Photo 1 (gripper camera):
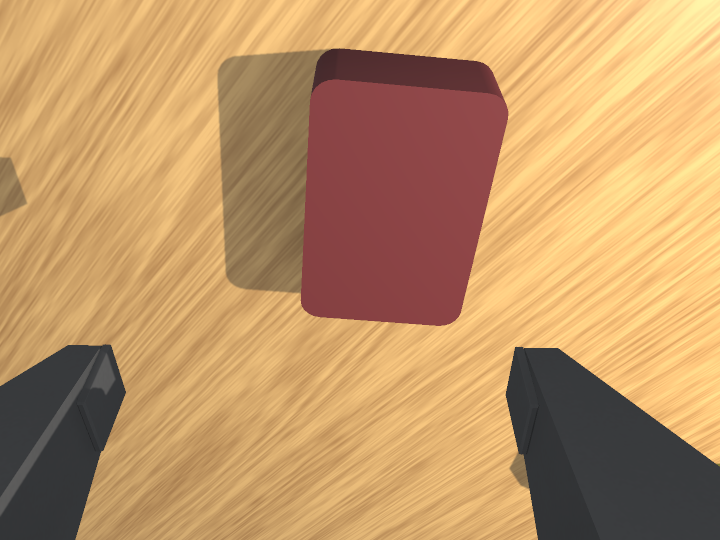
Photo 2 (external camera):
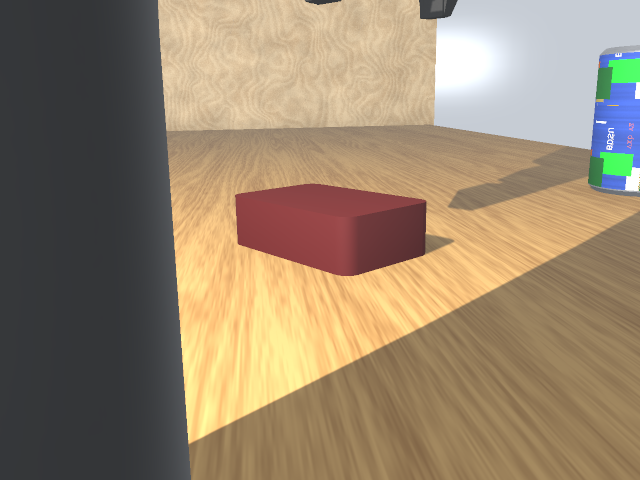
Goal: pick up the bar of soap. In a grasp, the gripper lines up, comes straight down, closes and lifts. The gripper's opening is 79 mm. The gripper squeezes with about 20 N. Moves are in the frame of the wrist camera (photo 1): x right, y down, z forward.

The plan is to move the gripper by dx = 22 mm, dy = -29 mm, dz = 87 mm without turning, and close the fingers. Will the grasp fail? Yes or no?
Yes

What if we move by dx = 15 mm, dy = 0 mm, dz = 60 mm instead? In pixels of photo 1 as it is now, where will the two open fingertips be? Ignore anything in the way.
(246, 337) and (514, 338)
